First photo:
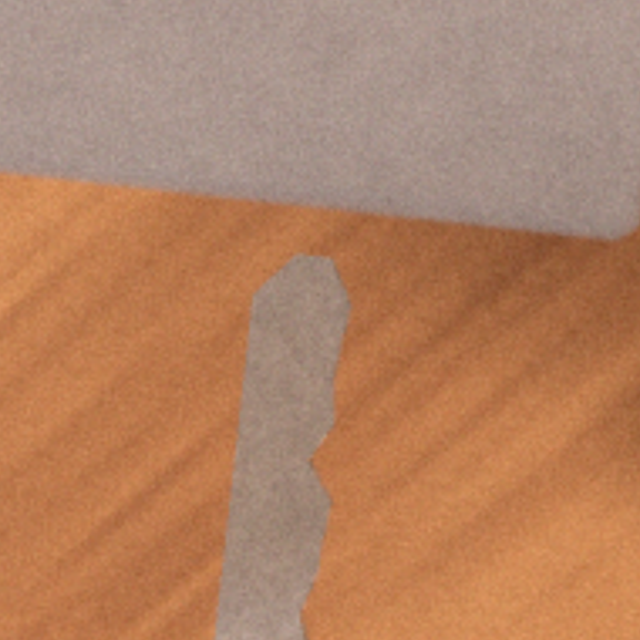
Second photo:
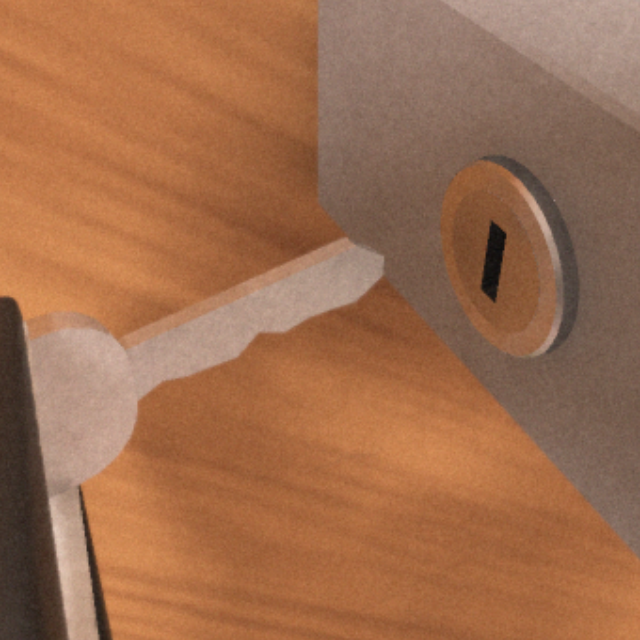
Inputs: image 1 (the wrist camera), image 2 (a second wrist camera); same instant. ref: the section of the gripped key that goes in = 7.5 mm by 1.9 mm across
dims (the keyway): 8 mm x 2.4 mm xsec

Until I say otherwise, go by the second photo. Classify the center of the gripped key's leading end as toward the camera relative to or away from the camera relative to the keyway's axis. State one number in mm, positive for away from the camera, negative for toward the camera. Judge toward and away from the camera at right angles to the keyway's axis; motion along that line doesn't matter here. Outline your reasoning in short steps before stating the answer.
The second photo: tip at (377, 261), keyway at (493, 262)
The first photo: tip at (315, 256), keyway at (291, 146)
Let g be the gap along the axis, d the offset away from the second photo's camera, and s the offset downward in the second photo
s ≈ -3.6 mm
In the second photo it looks 9.4 mm out along the axis: 0.89 g + 0.46 d + 0.01 s = 9.4
In the first photo it looks 2.3 mm across the axis (right is positive): 0.76 d + 0.65 s = 2.3
Solving: g = 7.4 mm, d = 6.1 mm
=> 6.1

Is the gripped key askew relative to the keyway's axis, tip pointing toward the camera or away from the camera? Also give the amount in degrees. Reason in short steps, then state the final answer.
If it were straight, the gripped key would be seen about 68° from end-on
It's seen about 61° from end-on
Its rear end leans 68 - 61 = 7° toward the camera, so its tip points away from the camera
=> away, 7°

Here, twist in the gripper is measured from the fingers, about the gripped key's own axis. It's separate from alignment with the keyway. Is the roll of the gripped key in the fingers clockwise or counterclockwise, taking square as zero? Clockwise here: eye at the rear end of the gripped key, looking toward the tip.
counterclockwise

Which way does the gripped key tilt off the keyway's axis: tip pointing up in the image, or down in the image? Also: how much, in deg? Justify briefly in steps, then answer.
Tip at (377, 261)
30 mm back along its center line: (100, 386)
If it were straight, that would be at (83, 359)
The difference has a component of 30.6 px down in the image
At about 10.38 px/mm, that's 30.6 / 10.38 = 2.9 mm
Its rear end leans asin(2.9 / 30) = 6° that way, so its tip points up in the image
=> up, 6°
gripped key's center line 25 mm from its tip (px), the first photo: (272, 621)
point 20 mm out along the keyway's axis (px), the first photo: (263, 457)
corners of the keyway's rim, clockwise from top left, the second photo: (491, 219), (507, 233), (495, 304), (481, 289)
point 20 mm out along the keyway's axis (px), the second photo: (283, 332)
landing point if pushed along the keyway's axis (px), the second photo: (451, 236)
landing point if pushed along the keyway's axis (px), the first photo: (325, 143)

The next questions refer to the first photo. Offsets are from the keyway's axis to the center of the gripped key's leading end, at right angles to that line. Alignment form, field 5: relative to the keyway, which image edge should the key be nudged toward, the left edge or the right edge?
Left edge

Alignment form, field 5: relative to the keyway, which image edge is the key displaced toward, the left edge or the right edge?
Right edge
